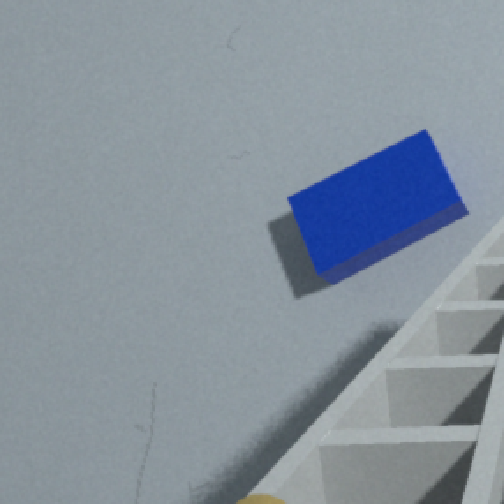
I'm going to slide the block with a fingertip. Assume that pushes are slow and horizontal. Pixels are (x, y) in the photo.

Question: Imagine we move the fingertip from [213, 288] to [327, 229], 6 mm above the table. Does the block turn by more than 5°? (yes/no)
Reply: no
